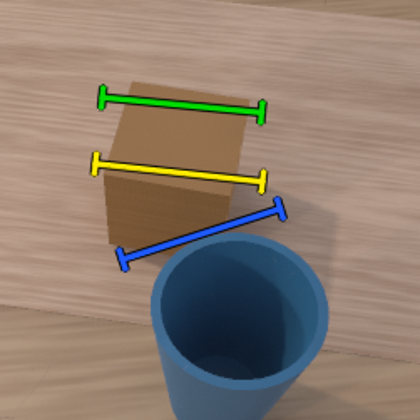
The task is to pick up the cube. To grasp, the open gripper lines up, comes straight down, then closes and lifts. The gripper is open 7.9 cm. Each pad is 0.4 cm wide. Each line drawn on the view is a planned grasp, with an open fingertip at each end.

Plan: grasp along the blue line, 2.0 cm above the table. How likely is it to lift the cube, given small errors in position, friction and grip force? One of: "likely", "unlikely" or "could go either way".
unlikely
